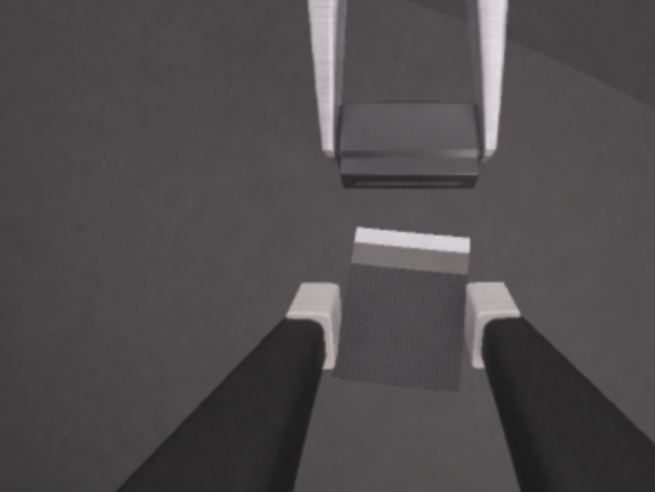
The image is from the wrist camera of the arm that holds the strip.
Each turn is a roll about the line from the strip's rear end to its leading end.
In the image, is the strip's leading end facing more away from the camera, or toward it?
Away

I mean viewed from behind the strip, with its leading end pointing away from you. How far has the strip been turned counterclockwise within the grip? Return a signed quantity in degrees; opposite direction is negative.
1
